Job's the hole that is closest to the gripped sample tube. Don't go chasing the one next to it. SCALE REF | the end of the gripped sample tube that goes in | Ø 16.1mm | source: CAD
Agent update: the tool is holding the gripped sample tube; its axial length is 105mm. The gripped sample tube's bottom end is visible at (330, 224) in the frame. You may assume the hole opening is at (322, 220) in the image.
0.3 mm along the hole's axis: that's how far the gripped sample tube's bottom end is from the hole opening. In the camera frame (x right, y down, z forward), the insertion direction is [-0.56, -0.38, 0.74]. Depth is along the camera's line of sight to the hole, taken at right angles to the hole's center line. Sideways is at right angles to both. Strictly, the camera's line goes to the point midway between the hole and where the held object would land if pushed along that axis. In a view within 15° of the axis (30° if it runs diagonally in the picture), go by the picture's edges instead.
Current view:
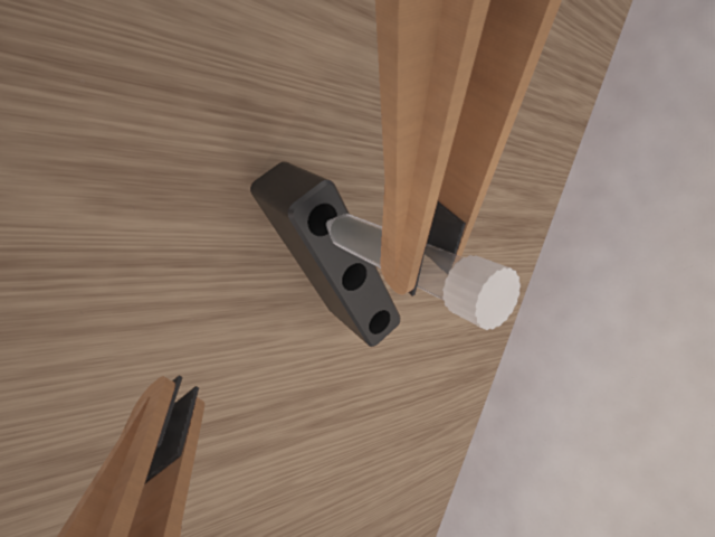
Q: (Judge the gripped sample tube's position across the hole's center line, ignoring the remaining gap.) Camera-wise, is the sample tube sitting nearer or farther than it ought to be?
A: farther
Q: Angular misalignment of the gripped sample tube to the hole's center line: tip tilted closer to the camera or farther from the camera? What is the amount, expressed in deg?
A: farther, 4°
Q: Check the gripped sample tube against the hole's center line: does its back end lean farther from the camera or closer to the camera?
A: closer
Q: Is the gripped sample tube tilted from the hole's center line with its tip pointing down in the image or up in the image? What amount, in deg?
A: down, 3°
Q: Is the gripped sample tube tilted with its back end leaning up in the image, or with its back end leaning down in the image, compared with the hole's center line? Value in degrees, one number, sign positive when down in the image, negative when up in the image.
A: -3
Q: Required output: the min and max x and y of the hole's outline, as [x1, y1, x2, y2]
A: [307, 203, 337, 236]
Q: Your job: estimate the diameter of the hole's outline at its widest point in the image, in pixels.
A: 35 px
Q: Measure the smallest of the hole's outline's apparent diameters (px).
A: 29 px
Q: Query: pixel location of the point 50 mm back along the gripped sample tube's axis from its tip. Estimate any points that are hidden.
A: (389, 250)
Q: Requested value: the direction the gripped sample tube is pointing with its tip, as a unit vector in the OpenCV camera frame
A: [-0.54, -0.30, 0.78]
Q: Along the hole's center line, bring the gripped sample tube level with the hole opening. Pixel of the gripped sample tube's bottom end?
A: (329, 223)
